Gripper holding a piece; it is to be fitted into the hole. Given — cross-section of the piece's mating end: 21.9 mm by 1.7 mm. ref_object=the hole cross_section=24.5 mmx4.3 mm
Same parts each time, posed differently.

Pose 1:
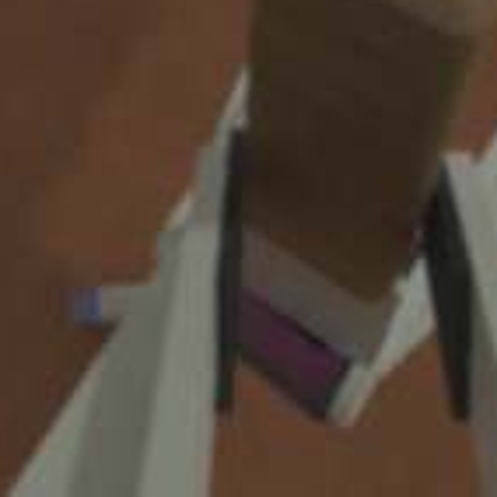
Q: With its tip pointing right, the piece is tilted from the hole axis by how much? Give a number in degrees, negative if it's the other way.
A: -2
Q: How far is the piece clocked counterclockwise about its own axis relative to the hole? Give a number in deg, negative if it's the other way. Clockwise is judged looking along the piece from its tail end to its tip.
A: 5
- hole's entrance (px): [261, 281]

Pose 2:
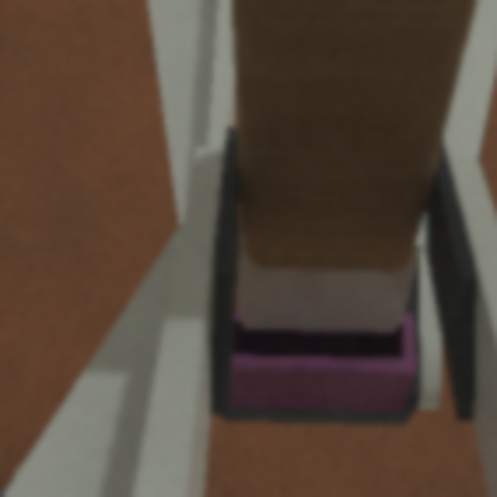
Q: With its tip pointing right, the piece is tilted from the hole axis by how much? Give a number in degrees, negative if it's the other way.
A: 0
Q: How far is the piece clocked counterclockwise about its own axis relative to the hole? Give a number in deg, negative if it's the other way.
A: 0
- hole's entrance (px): [318, 340]

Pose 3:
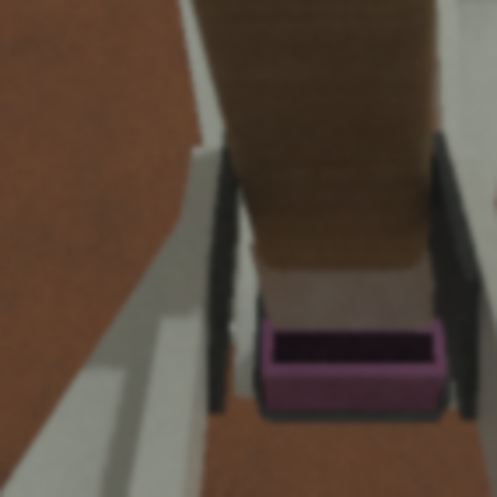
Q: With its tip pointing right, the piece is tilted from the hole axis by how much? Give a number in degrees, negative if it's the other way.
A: 3
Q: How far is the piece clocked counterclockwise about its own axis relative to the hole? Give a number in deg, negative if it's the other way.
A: 0
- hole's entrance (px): [353, 347]

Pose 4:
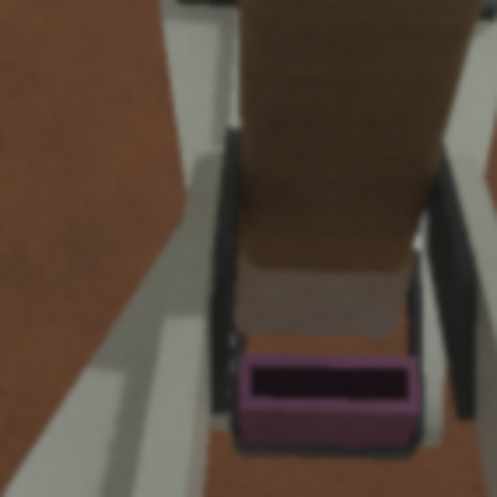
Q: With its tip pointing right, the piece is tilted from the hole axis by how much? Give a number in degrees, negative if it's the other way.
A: -1
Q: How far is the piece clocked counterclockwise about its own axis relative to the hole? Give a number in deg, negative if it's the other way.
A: 0
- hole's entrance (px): [329, 382]

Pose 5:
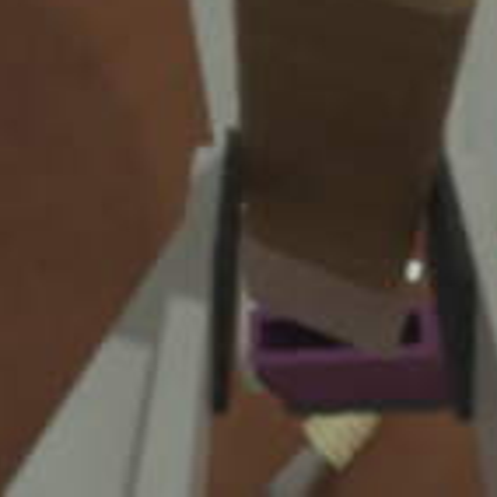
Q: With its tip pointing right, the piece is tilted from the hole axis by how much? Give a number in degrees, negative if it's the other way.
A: -15
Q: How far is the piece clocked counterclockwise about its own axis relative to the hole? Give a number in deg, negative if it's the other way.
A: -20
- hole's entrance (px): [338, 331]

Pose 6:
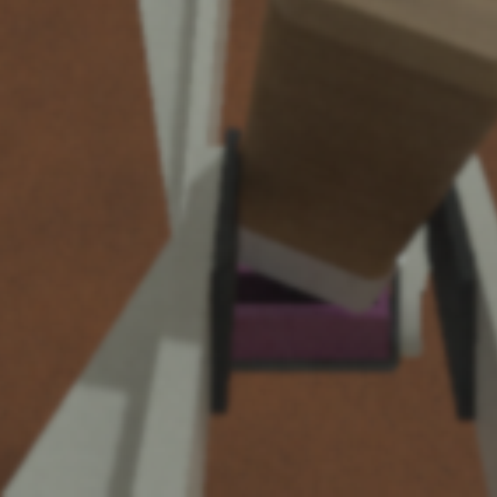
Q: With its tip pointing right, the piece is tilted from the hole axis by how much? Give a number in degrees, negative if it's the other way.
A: -8
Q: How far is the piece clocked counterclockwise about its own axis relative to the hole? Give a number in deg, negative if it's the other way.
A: -19
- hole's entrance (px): [291, 287]
